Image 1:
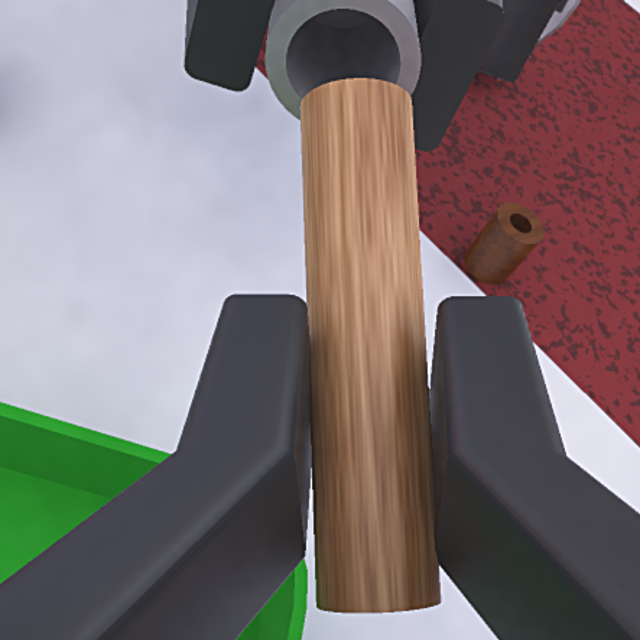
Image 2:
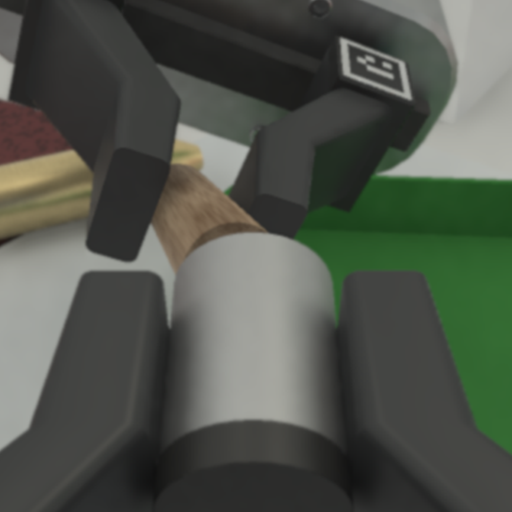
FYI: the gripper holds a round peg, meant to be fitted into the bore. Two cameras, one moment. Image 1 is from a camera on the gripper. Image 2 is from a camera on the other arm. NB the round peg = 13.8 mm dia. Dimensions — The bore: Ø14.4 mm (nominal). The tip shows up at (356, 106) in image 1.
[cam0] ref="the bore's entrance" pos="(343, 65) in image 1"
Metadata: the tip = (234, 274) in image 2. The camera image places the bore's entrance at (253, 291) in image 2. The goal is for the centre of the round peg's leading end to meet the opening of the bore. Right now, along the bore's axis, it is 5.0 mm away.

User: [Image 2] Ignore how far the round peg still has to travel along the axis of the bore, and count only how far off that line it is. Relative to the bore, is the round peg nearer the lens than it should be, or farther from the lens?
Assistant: Farther
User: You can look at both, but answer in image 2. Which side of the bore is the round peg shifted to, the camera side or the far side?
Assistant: The far side, 2 mm.
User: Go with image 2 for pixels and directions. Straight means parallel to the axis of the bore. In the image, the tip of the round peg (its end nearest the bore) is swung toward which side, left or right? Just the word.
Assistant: right
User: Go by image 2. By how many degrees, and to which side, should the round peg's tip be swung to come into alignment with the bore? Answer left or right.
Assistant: 12 degrees, left
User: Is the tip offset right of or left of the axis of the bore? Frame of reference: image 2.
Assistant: left
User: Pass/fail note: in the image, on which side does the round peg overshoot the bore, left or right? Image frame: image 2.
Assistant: Left
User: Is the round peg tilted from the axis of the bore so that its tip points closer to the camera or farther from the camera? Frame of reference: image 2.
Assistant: closer
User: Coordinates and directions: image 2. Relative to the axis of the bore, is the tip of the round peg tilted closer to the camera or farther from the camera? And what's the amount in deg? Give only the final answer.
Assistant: 30° closer
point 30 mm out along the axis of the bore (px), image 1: (345, 215)
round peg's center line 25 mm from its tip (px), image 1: (364, 302)
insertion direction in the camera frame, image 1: [-0.02, -0.74, 0.67]
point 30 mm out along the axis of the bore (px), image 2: (253, 145)
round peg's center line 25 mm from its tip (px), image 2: (204, 234)
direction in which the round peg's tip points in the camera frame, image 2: [0.21, 0.29, -0.93]
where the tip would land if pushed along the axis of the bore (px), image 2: (233, 303)
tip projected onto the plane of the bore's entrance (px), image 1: (355, 85)
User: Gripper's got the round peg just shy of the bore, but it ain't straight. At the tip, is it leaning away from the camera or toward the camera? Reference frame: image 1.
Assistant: Toward
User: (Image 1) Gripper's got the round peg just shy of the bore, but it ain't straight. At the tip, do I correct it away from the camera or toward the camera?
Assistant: Away
